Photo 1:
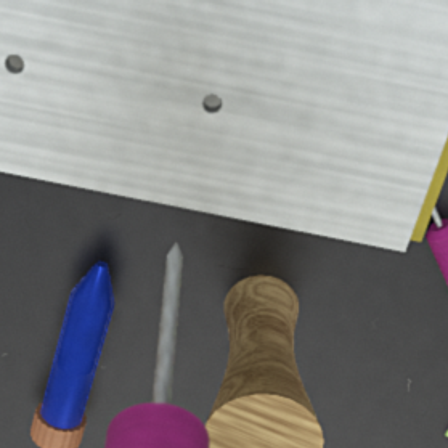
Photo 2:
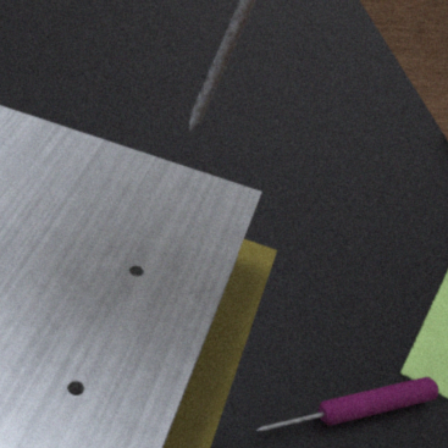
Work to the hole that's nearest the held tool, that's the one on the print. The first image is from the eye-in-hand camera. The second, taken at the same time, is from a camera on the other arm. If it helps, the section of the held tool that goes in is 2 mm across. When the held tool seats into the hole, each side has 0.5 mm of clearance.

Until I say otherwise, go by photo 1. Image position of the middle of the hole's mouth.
(212, 104)
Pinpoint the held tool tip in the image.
(176, 243)
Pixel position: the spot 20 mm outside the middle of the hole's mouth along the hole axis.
(207, 154)
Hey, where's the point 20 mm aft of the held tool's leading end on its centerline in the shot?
(166, 349)
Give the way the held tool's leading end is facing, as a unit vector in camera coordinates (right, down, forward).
[0.09, -0.69, 0.72]
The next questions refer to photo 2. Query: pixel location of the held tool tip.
(190, 130)
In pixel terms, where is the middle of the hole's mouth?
(136, 270)
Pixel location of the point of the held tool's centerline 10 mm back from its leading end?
(213, 77)
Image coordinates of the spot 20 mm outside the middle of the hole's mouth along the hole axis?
(150, 200)
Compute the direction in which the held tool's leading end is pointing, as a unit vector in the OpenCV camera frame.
[-0.22, 0.59, 0.78]
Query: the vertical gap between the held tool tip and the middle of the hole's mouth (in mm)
39.2
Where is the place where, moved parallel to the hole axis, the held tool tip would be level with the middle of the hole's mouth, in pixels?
(153, 285)
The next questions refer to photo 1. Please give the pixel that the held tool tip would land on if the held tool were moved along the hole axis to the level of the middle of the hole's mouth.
(191, 129)
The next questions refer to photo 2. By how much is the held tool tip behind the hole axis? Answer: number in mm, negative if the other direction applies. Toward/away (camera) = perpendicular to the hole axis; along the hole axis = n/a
-3.1
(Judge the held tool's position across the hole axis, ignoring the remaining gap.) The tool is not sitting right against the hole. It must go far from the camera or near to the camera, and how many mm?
Far from the camera, by 3.1 mm.
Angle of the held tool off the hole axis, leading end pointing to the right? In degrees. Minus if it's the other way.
-9
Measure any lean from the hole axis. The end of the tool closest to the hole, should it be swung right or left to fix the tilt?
It should be swung right.
